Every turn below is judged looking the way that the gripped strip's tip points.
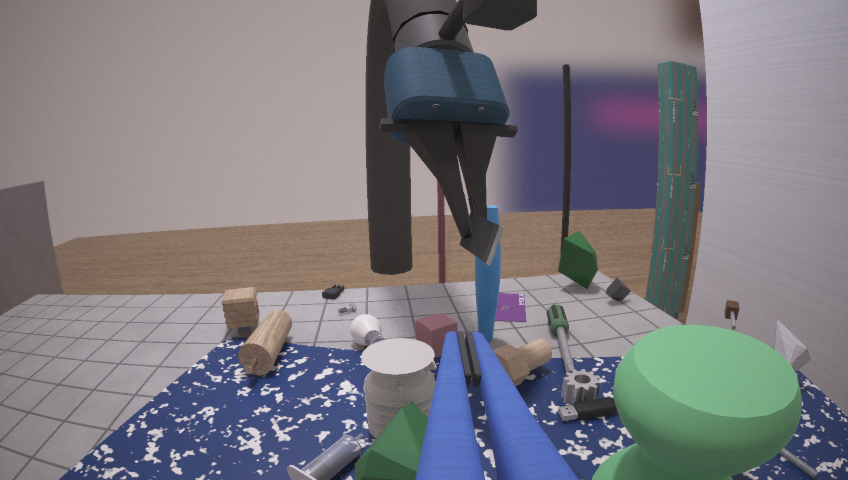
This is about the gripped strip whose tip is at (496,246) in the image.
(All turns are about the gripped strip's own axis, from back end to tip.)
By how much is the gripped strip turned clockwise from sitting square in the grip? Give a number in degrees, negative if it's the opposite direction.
-18
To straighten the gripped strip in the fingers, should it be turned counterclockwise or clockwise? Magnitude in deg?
clockwise, 18°
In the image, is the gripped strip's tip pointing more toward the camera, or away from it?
toward
